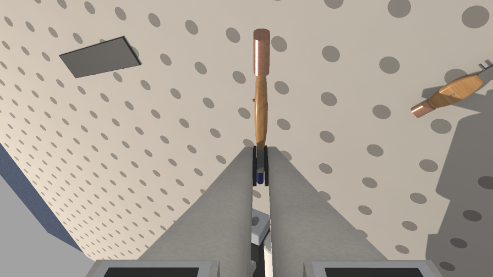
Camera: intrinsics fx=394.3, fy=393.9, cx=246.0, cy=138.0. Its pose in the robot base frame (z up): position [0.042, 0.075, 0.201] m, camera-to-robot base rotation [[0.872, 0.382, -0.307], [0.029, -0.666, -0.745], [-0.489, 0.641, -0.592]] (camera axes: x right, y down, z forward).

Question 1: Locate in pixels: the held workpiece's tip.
(260, 180)
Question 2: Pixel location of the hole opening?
(254, 221)
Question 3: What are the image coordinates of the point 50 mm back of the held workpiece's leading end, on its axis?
(261, 65)
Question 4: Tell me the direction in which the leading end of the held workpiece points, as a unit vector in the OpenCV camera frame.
[0.02, 0.75, 0.66]
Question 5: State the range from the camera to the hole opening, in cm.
17.2 cm
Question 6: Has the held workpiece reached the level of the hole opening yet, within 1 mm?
no
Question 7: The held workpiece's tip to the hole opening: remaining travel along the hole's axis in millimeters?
25.9 mm
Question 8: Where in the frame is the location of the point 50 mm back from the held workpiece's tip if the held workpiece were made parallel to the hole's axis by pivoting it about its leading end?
(259, 69)
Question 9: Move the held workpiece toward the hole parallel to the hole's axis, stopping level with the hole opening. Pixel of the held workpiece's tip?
(260, 220)
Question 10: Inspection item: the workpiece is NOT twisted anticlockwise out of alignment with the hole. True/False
False
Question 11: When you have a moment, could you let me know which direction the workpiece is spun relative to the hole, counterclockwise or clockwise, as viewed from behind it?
Counterclockwise
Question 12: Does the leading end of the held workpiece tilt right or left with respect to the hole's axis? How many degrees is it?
left, 1 deg
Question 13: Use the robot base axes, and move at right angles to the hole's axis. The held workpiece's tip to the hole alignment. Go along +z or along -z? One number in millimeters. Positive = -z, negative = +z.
-1.6
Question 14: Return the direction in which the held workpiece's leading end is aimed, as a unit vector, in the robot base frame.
[0.10, -0.99, 0.09]
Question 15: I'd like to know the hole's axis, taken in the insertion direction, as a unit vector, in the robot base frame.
[0.09, -0.99, 0.05]
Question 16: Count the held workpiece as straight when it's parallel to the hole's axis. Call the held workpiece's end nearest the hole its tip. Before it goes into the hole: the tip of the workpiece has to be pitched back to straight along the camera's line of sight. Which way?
Away from the lens
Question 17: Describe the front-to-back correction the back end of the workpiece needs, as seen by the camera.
Leaning toward the camera
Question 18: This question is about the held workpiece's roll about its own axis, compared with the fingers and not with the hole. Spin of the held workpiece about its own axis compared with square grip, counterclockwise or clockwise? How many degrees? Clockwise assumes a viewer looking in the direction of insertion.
Can't tell exactly from this view: somewhere between 24 deg clockwise and 4 deg counterclockwise. A closer look or another angle would help.
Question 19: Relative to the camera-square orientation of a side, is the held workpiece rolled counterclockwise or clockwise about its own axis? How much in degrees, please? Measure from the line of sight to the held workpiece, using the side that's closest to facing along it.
Unclear from this view: somewhere between 4 deg clockwise and 24 deg counterclockwise. I'd look again from closer, or from another side.
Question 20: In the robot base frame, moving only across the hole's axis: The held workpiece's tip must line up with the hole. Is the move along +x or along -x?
-x
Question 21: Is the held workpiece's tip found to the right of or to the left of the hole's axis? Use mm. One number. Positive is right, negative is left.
2.5
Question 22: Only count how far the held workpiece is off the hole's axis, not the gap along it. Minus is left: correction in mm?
-2.5 mm
